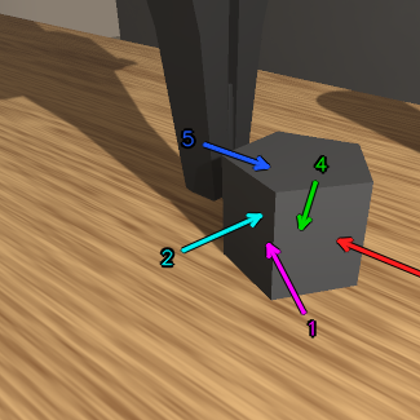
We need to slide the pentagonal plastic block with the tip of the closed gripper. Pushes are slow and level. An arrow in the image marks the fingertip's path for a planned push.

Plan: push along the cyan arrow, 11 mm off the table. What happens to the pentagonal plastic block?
It slides, and turns clockwise by about 45° (seen from above).
